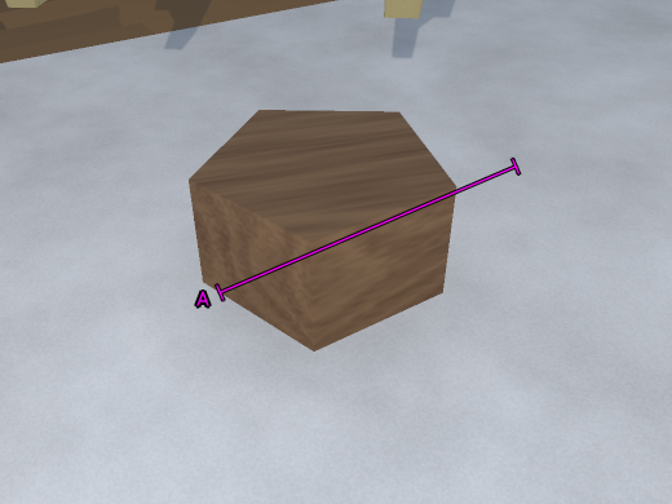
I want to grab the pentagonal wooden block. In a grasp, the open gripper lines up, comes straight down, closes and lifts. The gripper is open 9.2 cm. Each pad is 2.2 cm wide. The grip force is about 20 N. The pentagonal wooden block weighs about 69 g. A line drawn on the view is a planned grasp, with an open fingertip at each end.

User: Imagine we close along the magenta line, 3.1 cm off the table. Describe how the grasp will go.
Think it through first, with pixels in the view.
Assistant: Open fingertips: (220, 292) and (515, 166)
Way in: clear.
The fingers overlap it by 0.5 cm from their tips.
Width at the pads: 5.0 cm
Once gripped, the pads press on it about 20° from head-on.
Weight: about 69 g
Center of mass: (322, 214), 2.4 cm horizontally from the middle of where it's gripped
The pads can hold that.
Answer: It's held firmly, and lifts cleanly.
